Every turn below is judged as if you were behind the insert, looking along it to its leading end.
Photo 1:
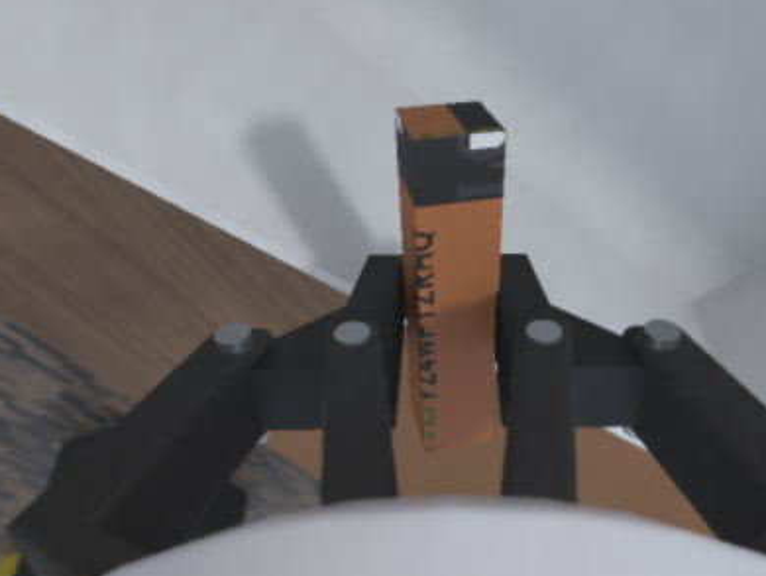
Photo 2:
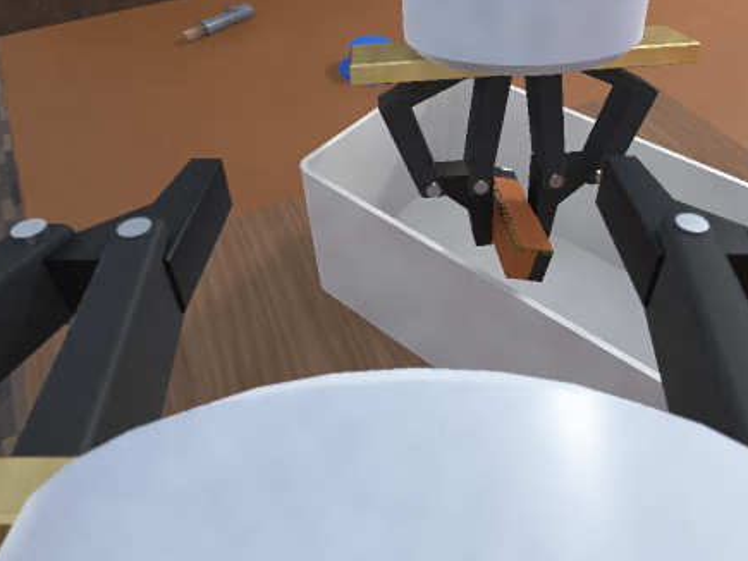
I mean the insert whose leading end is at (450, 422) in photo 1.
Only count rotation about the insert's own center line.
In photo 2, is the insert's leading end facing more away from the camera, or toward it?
Toward
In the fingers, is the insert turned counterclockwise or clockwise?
Counterclockwise
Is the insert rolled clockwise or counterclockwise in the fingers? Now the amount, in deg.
Counterclockwise, 14.1°
